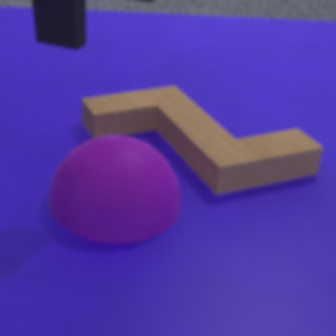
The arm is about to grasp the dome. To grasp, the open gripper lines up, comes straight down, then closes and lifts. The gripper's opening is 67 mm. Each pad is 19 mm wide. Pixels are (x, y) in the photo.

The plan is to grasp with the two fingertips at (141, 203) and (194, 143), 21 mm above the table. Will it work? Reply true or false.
false
